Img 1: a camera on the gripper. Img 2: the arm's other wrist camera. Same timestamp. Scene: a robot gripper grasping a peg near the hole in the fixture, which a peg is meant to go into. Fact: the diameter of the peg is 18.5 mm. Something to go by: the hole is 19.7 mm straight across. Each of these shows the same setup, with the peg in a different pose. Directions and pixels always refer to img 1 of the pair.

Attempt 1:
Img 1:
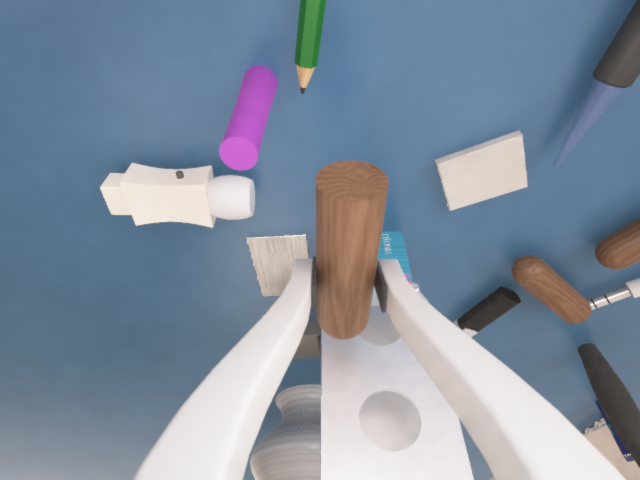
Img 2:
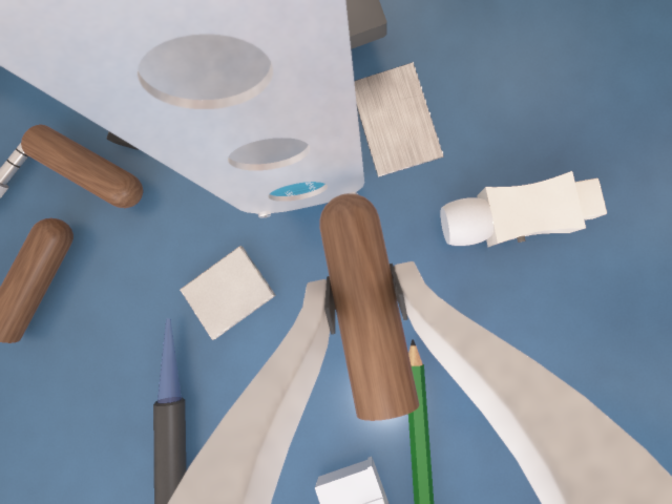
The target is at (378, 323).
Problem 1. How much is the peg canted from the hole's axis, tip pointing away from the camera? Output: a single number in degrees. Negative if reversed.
0
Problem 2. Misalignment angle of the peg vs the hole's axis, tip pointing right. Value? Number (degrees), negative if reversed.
0
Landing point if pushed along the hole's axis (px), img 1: (341, 336)
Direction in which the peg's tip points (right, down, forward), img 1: [0.00, 0.73, 0.68]
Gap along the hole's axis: 5.9 mm

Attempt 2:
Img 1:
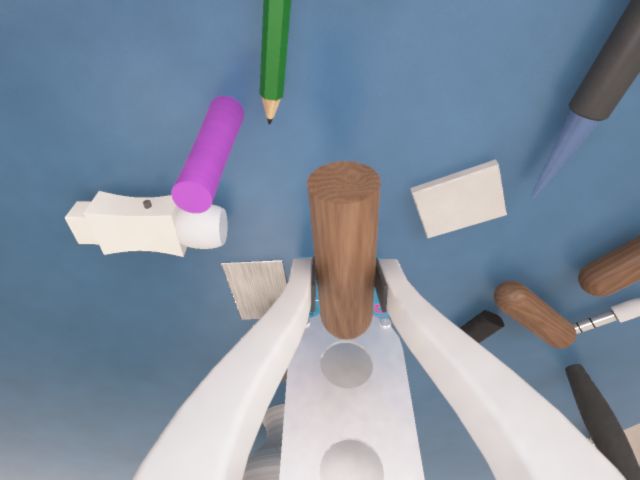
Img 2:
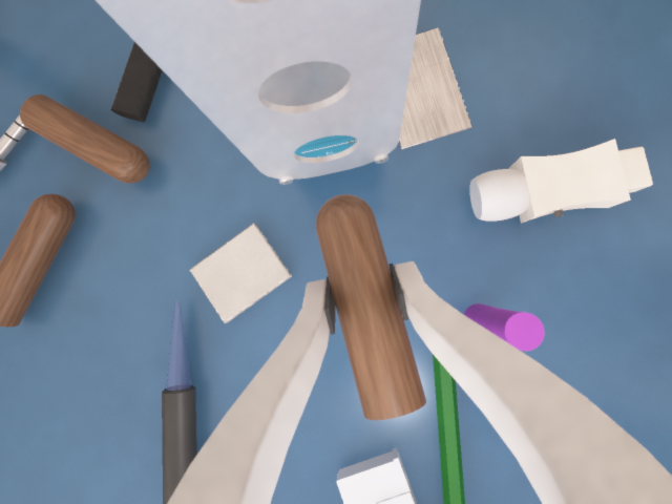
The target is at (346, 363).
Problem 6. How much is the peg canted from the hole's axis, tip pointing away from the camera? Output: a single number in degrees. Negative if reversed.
+1
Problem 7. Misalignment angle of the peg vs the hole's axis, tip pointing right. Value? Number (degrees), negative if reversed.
+3
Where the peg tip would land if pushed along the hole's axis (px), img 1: (345, 346)
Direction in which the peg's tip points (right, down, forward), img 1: [0.06, 0.72, 0.69]
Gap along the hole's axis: 12.7 mm

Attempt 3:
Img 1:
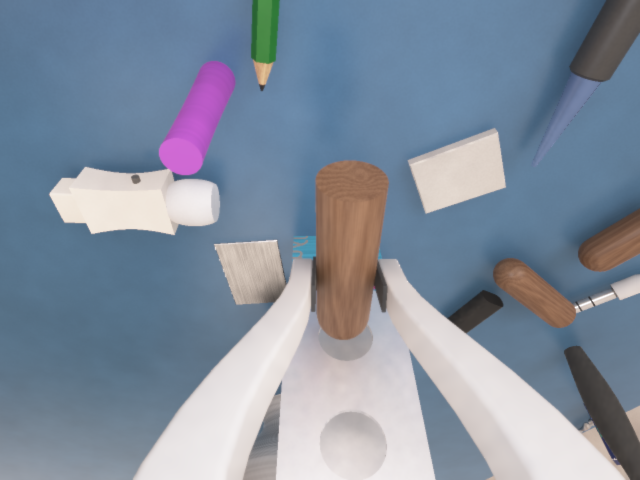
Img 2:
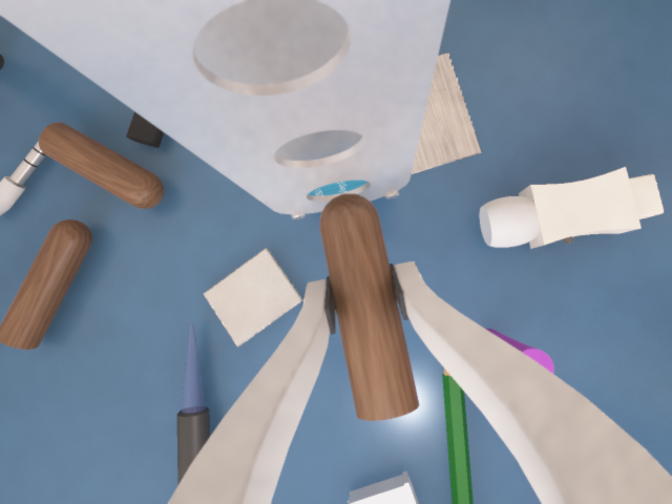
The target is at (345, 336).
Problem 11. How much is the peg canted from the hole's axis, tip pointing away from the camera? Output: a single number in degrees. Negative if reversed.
0
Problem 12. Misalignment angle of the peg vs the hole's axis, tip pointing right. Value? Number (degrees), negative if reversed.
0
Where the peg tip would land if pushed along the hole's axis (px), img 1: (341, 329)
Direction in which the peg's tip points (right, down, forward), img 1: [0.00, 0.73, 0.68]
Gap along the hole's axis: 0.9 mm

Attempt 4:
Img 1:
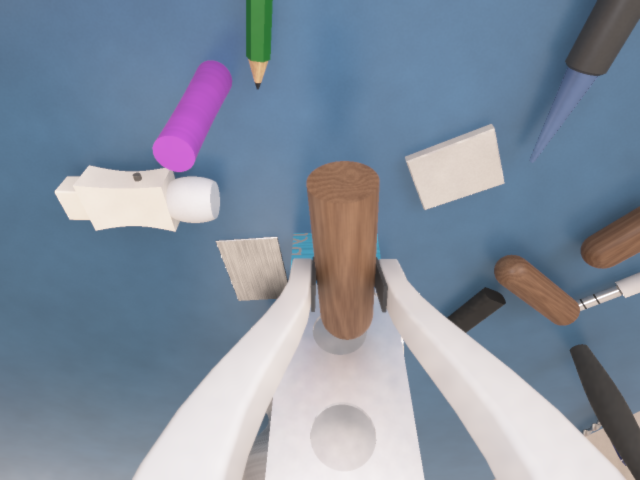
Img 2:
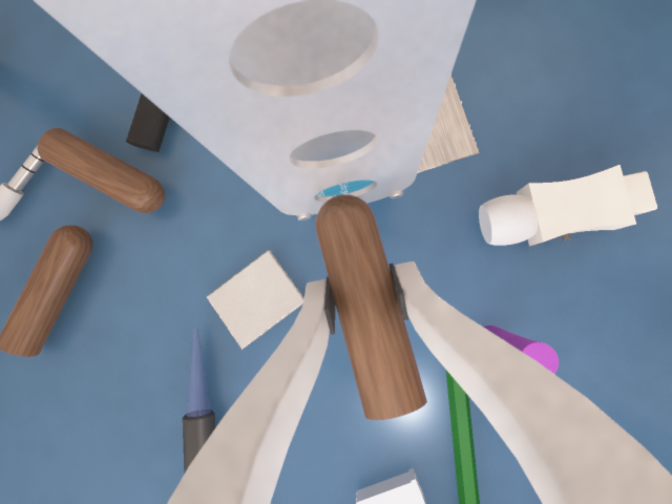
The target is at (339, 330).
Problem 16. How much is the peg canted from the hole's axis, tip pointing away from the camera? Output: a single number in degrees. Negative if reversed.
0
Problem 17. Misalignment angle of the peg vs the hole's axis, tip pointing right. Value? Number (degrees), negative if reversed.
+3
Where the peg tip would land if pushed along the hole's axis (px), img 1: (347, 328)
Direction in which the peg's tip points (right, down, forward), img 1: [0.06, 0.72, 0.69]
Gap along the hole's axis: 0.9 mm

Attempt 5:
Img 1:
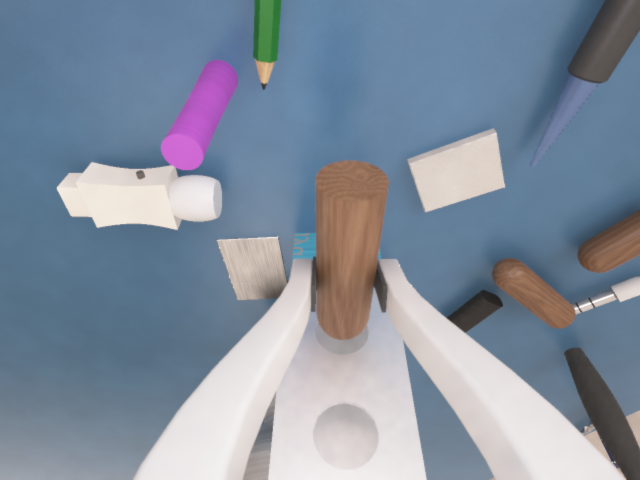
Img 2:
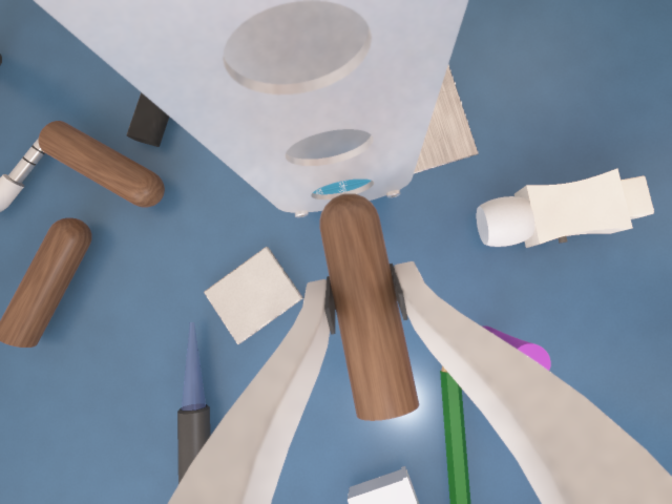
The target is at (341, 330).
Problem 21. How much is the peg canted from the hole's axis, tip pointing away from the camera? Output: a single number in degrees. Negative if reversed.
0
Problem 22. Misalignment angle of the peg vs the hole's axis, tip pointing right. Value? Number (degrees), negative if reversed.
0
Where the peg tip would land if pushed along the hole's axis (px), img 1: (341, 330)
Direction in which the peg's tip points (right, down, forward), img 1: [0.00, 0.73, 0.68]
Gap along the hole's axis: 1.8 mm

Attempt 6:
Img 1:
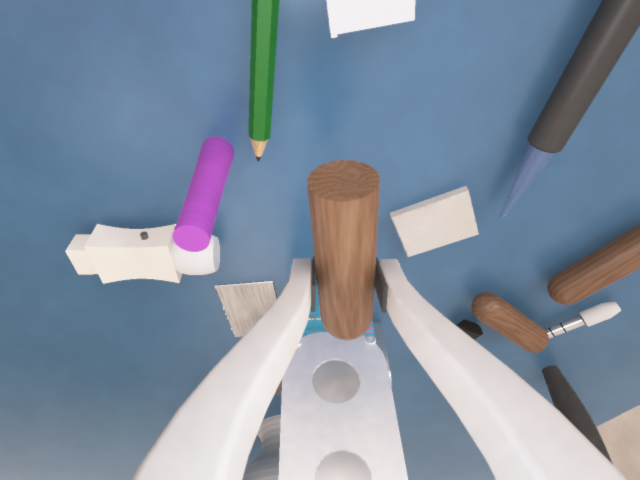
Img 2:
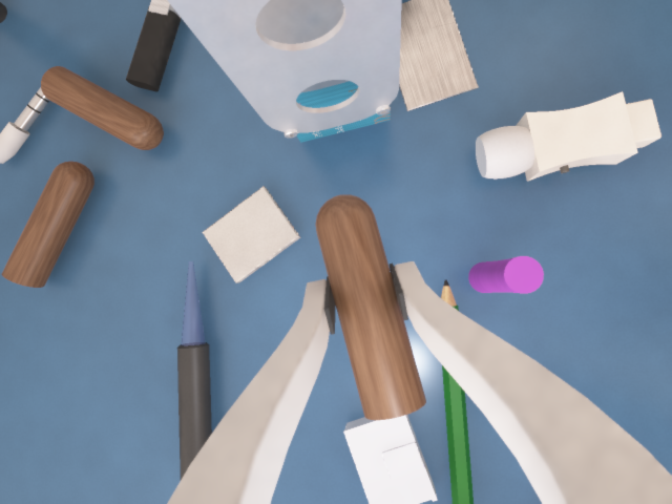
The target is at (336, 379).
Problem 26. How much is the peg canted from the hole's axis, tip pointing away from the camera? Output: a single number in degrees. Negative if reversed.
+1
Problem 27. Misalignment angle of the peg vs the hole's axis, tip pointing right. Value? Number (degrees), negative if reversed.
+3
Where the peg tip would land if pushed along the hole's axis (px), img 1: (343, 370)
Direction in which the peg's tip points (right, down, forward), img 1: [0.06, 0.73, 0.68]
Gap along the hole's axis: 29.7 mm
